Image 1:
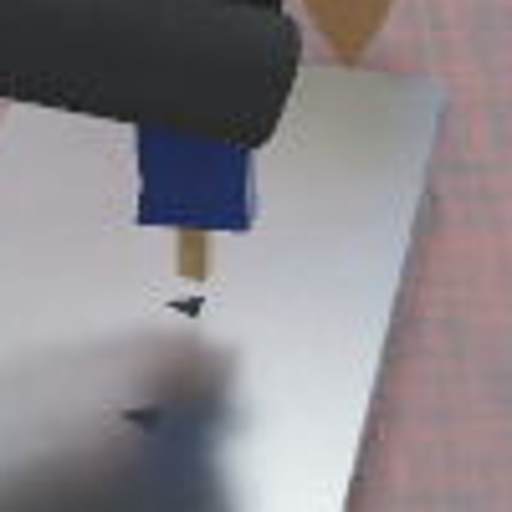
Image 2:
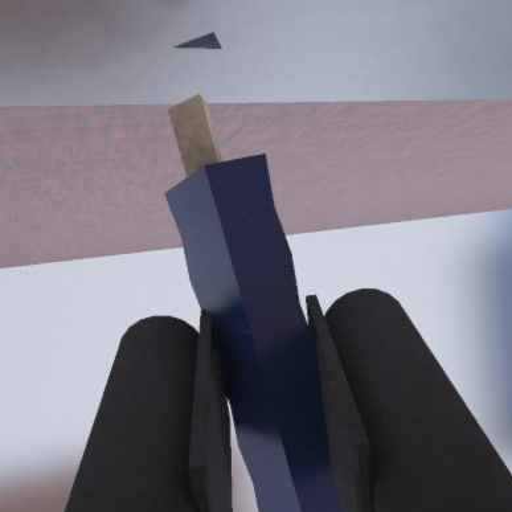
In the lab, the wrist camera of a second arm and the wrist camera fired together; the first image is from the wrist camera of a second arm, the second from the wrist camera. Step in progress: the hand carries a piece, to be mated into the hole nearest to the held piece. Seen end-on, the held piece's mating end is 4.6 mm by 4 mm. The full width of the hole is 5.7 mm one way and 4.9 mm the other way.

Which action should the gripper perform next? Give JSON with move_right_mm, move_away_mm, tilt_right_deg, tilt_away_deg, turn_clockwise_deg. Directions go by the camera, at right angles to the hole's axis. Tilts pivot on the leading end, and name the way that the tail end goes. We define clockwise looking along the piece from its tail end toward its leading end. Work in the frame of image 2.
{"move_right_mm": 1.9, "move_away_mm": -0.6, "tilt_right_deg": -8, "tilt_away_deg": 0, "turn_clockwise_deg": 0}
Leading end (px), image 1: (197, 276)
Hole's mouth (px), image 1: (188, 306)
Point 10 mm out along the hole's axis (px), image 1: (190, 234)
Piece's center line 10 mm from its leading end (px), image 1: (197, 197)
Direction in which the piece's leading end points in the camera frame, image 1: [0.02, 0.85, 0.52]
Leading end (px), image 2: (191, 101)
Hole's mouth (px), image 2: (202, 43)
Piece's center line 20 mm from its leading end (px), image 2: (243, 289)
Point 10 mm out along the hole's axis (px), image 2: (216, 145)
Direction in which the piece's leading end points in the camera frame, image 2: [-0.26, -0.95, -0.19]
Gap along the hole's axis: 5.3 mm
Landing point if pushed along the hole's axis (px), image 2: (183, 47)
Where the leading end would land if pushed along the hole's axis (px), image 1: (196, 314)
